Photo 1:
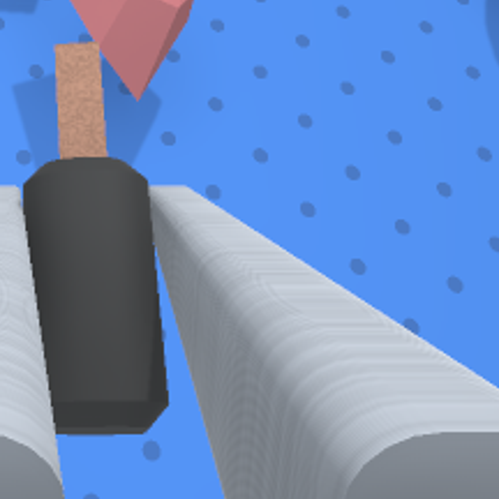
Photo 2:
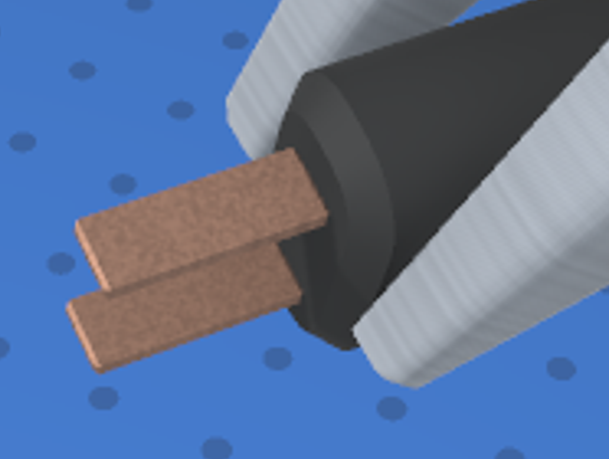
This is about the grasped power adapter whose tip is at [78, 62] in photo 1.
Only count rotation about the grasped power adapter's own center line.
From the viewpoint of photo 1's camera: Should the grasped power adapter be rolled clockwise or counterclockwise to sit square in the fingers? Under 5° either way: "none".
clockwise
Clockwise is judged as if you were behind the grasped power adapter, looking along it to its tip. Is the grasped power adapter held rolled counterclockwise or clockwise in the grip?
counterclockwise
